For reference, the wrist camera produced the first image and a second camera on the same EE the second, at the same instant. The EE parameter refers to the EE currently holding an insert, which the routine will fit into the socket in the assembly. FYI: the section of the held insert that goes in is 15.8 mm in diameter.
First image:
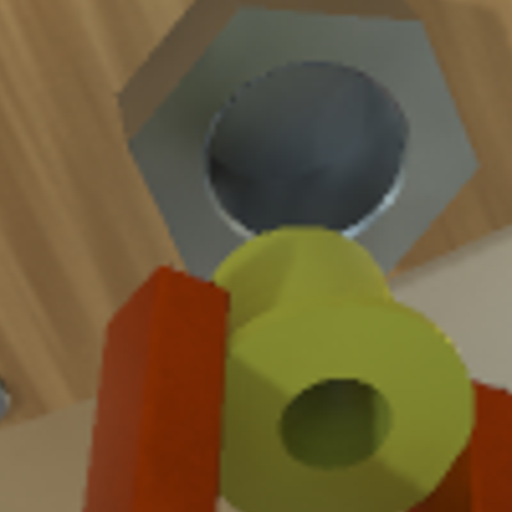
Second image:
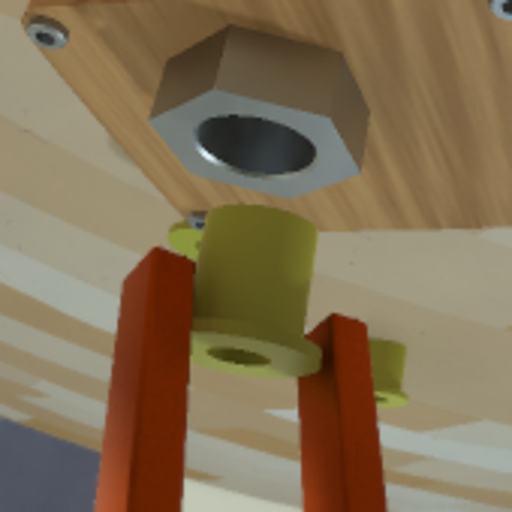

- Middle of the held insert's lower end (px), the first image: x=295, y=306
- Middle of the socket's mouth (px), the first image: x=307, y=158
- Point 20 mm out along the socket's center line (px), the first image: x=354, y=258
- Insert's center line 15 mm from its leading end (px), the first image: x=325, y=395
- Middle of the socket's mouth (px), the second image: x=254, y=148
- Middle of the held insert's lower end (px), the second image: x=262, y=227
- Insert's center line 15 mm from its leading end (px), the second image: x=243, y=327
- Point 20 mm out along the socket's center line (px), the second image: x=227, y=265
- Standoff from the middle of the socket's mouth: 15.8 mm
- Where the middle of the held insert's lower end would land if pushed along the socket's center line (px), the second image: x=282, y=132
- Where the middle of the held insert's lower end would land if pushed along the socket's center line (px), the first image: x=264, y=224
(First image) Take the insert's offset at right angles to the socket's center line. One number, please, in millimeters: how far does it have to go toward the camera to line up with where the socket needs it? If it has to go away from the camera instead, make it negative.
+5.0 mm
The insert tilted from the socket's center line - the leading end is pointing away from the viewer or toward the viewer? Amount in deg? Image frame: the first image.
Away, 2.2°
